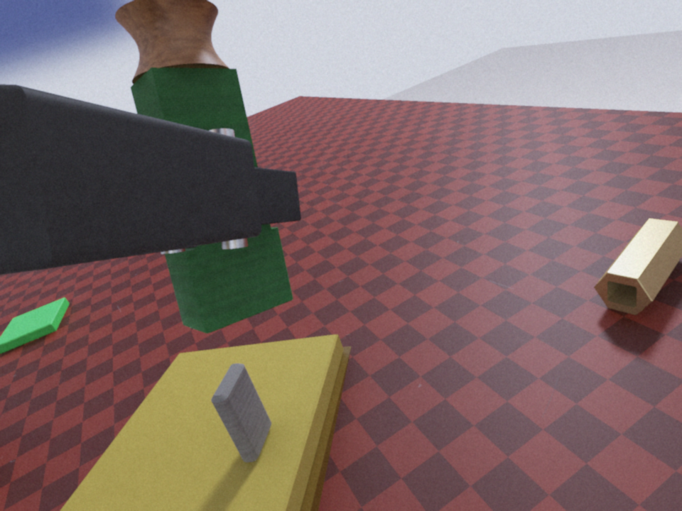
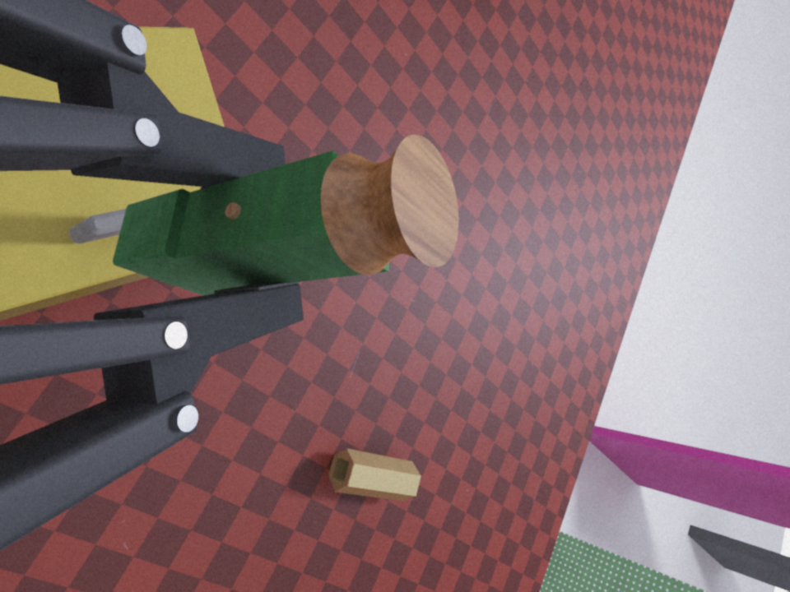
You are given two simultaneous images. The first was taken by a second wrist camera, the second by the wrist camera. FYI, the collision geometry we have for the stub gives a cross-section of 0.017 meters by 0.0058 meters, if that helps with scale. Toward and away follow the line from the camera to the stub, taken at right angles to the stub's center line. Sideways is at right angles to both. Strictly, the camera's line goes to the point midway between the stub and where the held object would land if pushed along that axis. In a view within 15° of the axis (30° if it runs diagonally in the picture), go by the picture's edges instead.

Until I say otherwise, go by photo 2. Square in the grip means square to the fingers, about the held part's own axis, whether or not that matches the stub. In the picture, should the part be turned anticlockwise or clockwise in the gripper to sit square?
anticlockwise
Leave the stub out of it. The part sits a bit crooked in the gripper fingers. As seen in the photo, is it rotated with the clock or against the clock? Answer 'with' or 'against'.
with
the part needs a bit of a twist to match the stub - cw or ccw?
ccw
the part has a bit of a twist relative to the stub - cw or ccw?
cw
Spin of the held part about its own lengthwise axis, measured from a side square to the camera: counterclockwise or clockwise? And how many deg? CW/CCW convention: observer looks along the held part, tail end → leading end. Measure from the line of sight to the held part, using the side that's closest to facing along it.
Clockwise, 30 degrees
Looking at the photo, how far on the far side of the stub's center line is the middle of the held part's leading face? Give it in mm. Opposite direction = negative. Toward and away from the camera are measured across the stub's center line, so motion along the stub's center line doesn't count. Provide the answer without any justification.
+0.8
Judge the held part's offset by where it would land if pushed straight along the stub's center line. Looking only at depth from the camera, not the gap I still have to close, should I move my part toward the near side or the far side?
Toward the near side.
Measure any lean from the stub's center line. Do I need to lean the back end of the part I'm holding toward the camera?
Yes.
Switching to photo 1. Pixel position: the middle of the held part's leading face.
(239, 312)
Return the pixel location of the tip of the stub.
(226, 378)
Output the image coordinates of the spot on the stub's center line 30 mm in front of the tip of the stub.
(186, 299)
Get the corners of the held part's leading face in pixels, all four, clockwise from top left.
(182, 325), (265, 294), (295, 299), (206, 334)
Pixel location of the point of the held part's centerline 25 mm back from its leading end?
(219, 227)
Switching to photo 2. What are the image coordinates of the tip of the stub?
(120, 219)
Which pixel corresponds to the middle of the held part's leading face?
(168, 252)
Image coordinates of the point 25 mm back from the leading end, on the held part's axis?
(230, 240)
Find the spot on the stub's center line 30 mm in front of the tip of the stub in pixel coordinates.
(153, 203)
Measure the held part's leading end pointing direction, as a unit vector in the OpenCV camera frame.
[-0.84, 0.07, 0.54]
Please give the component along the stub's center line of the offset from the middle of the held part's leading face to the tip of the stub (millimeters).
21.8 mm
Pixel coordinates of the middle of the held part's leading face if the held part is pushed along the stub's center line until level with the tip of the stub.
(143, 258)
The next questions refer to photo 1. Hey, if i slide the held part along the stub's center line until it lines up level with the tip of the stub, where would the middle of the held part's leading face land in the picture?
(265, 370)
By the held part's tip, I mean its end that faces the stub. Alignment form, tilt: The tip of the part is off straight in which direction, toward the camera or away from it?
The tip is off straight by 11° toward the camera.
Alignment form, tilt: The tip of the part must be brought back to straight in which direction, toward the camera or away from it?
The tip must be brought back 11° away from the camera.
